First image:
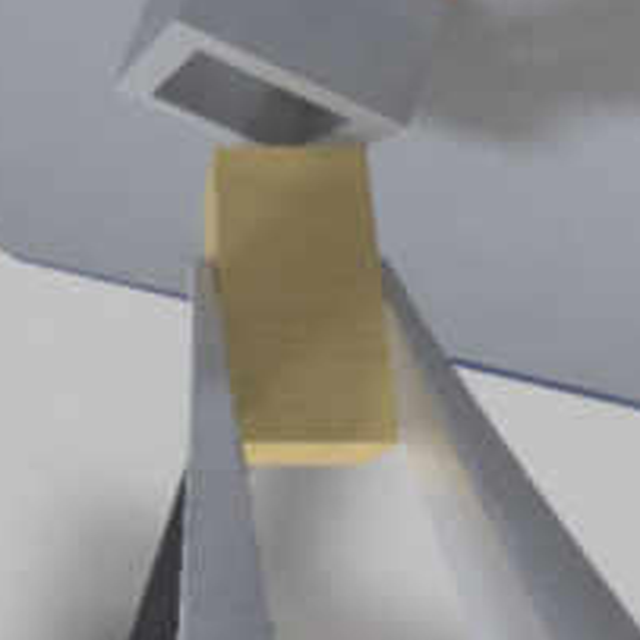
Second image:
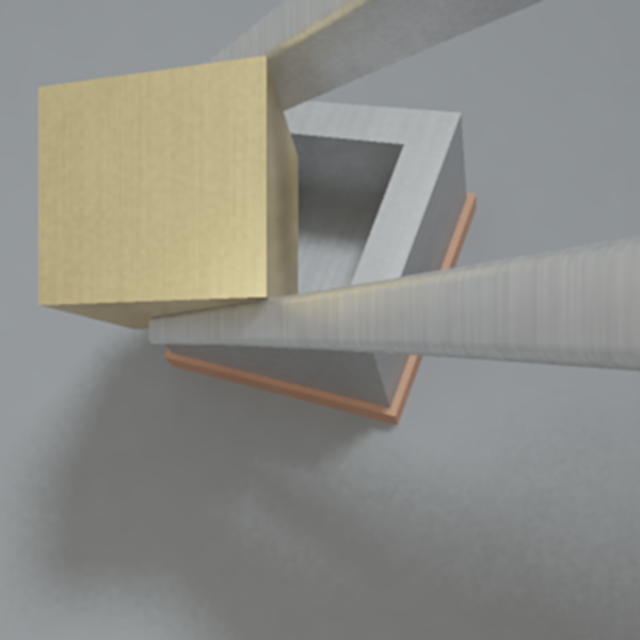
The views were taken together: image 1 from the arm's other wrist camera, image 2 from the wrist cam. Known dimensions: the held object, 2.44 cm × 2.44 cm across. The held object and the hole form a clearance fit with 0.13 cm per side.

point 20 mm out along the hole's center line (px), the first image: [206, 217]
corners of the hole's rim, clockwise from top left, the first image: [149, 94], [198, 49], [354, 121], [284, 155]

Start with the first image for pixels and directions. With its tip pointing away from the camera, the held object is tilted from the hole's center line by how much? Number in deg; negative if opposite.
7
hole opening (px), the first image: [245, 107]
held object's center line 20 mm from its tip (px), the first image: [287, 290]
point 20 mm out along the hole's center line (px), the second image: [256, 137]
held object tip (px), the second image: [213, 247]
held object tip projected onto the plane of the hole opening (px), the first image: [290, 141]
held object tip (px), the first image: [279, 176]

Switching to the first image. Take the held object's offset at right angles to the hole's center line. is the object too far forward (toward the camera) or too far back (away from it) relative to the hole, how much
too far back, 8.8 mm

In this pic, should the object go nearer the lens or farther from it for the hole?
Nearer
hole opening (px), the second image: [284, 210]

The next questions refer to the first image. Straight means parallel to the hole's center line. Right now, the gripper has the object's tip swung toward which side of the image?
Left
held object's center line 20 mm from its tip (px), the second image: [189, 225]

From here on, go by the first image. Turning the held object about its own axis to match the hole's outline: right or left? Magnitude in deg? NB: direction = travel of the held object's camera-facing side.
17 degrees right
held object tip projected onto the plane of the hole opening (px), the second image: [224, 266]

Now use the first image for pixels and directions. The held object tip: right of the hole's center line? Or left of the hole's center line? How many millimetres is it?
9.1 mm right

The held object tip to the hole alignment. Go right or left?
left

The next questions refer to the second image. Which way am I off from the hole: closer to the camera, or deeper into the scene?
Closer to the camera.

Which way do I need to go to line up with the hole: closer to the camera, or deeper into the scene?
Deeper into the scene.
